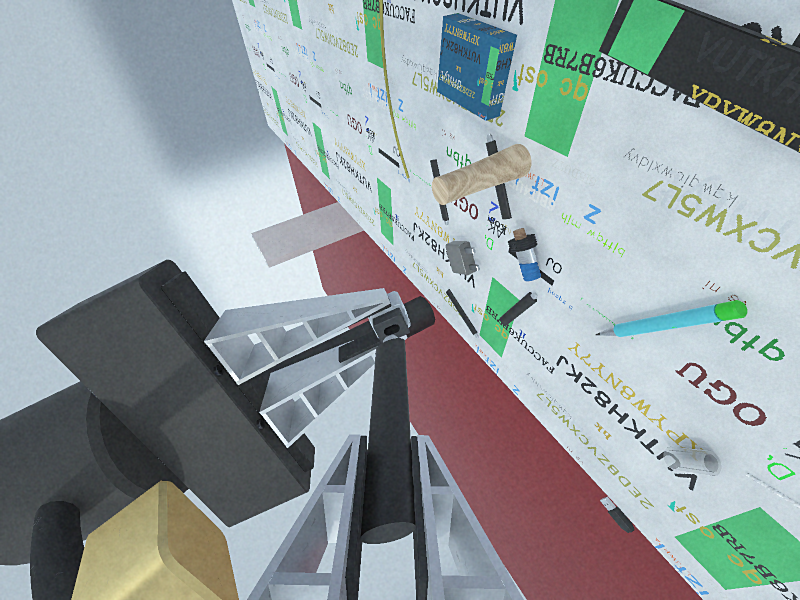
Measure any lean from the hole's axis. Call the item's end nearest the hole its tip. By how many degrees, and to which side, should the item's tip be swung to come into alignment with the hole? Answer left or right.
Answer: 7 degrees, left
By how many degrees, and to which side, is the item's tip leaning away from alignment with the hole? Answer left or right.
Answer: 7 degrees, right
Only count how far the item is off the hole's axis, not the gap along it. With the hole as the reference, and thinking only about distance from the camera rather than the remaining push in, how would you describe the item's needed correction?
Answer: Further from the camera
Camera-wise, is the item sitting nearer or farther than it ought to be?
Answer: nearer
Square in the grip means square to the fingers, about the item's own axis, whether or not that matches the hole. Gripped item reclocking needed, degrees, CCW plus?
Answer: -25°
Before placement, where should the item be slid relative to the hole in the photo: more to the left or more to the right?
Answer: It should be slid more to the right.
